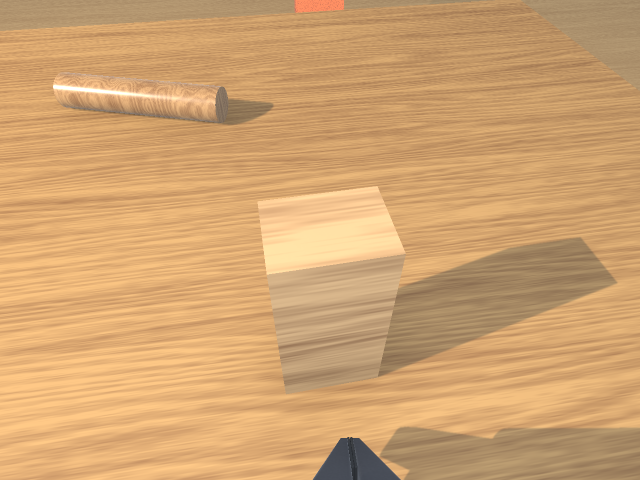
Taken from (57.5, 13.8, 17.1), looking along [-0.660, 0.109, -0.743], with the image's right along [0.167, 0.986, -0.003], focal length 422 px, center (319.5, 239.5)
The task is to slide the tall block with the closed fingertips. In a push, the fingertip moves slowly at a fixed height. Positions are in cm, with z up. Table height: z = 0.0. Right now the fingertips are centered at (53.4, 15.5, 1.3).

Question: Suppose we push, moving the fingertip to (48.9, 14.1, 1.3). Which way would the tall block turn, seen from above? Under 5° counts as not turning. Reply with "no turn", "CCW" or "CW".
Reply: CW
